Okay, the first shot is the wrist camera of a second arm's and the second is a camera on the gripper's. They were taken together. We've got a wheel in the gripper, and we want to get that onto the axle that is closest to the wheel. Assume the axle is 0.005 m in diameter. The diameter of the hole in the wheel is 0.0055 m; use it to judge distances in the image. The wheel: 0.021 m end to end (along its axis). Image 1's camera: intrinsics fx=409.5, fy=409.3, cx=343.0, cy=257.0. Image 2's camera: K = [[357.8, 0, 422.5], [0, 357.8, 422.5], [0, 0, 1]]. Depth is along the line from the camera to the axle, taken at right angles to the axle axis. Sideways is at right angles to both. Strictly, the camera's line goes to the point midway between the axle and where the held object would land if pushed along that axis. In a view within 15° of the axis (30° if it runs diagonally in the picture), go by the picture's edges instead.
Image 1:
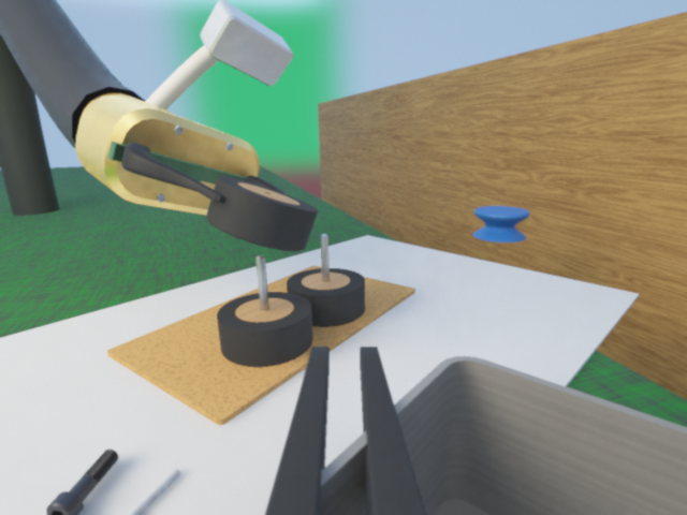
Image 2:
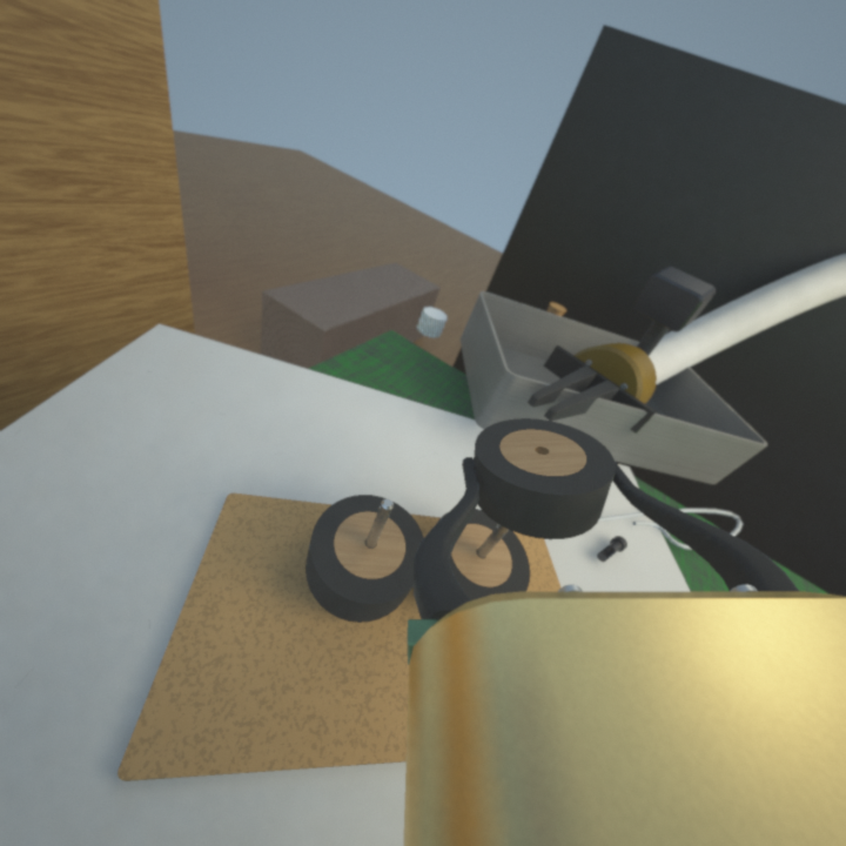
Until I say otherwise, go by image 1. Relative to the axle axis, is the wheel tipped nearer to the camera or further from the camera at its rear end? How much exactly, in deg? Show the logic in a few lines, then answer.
If it were straight, the wheel would be seen about 77° from end-on
It's seen about 78° from end-on
Its rear end leans 78 - 77 = 1° further from the camera, so its leading end points nearer to the camera
Answer: 1° further
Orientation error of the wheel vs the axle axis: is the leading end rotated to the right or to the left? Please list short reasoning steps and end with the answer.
Leading end at (257, 233)
20 mm back along its center line: (268, 195)
If it were straight, that would be at (253, 193)
The difference has a component of 15.0 px to the right
At about 2.04 px/mm, that's 15.0 / 2.04 = 7.4 mm
Its rear end leans asin(7.4 / 20) = 22° that way, so its leading end points to the left
Answer: left
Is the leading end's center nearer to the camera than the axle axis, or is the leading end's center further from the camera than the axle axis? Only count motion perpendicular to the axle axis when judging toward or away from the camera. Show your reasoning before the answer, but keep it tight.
Image 1: leading end at (257, 233), axle at (260, 255)
Image 2: leading end at (533, 492), axle at (511, 518)
Let g be the gap along the axis, d the offset away from image 1's camera, and s the offset to the right in image 1
s ≈ -0.7 mm
In image 1 it looks 11.7 mm out along the axis: 0.96 g + 0.28 d = 11.7
In image 2 it looks 14.0 mm out along the axis: 0.71 g - 0.7 d - 0.05 s = 14.0
Solving: g = 13.9 mm, d = -5.9 mm
Answer: nearer
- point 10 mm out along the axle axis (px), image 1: (258, 237)
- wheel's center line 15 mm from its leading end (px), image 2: (539, 463)
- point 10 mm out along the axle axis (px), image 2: (522, 504)
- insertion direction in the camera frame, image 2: [-0.31, 0.71, 0.63]
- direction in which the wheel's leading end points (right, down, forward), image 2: [0.00, 0.87, 0.49]
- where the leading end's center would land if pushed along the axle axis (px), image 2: (517, 511)
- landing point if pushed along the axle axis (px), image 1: (259, 259)
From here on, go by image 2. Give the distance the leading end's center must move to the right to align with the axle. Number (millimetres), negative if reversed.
-0.3
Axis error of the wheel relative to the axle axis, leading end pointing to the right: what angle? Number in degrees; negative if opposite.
+21
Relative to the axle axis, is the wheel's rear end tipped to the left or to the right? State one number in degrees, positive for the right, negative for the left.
-21
